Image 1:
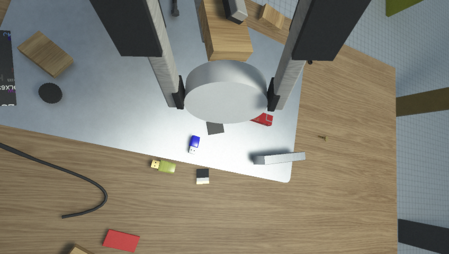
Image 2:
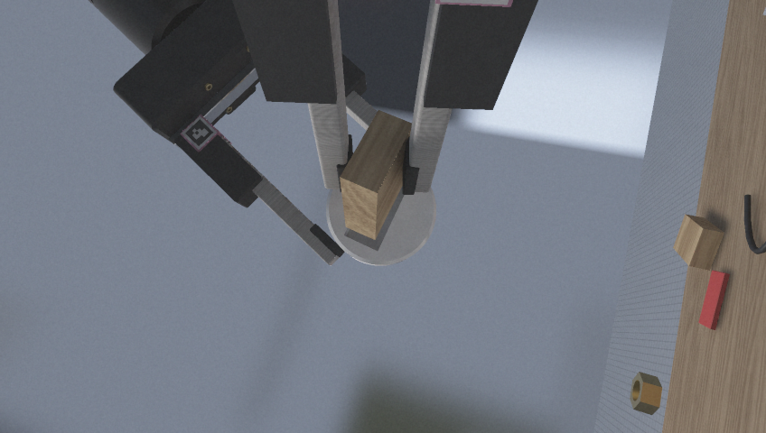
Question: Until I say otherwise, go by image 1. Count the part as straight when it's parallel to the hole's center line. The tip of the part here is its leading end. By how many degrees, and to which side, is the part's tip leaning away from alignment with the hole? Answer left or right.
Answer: 11 degrees, right
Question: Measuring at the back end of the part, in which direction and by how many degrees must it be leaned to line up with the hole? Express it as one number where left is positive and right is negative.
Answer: -11°
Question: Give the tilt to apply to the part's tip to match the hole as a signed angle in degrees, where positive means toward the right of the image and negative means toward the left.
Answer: -11°
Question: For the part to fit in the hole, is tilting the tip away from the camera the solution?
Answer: No
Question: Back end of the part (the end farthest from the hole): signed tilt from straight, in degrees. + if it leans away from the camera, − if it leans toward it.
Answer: -11°
